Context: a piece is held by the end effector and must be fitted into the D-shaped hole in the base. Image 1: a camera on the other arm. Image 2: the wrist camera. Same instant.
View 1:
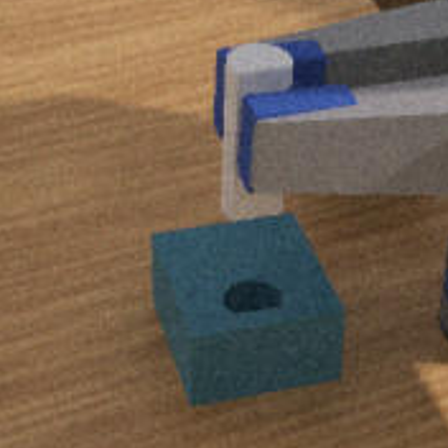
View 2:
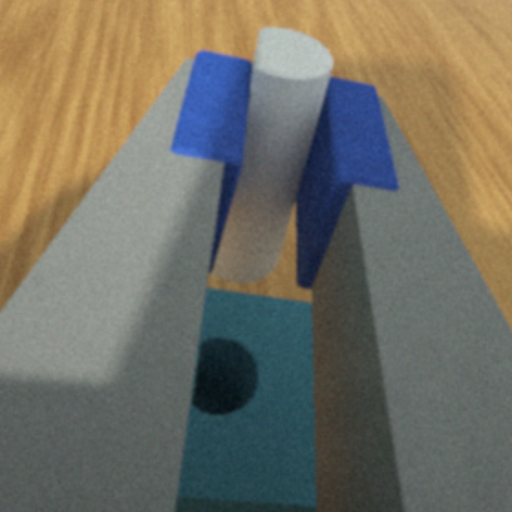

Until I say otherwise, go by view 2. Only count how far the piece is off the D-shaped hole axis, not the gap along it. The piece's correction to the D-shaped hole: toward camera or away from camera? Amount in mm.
Toward camera, 1.3 mm.
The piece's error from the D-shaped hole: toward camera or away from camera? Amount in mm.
Away from camera, 1.3 mm.
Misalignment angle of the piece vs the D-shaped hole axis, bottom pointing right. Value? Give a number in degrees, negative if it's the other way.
3
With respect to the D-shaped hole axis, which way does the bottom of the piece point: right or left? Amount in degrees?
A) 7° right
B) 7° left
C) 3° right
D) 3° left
C
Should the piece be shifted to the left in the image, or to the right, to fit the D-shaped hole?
It should be shifted to the right.
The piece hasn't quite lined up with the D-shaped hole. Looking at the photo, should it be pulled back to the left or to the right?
It should be pulled back to the right.
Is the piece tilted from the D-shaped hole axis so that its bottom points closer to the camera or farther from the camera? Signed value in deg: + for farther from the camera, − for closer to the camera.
1
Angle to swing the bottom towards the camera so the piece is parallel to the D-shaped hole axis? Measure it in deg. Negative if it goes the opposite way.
1
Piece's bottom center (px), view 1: (251, 208)
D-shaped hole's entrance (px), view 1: (253, 298)
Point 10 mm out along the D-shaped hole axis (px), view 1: (254, 261)
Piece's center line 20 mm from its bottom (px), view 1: (255, 128)
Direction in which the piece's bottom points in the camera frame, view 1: [-0.06, 0.80, 0.60]
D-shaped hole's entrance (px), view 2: (219, 373)
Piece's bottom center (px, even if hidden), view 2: (239, 250)
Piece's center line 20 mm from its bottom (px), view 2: (263, 147)
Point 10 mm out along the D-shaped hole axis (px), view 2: (233, 334)
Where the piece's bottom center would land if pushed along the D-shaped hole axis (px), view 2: (204, 360)
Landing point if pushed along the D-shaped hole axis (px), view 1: (249, 307)
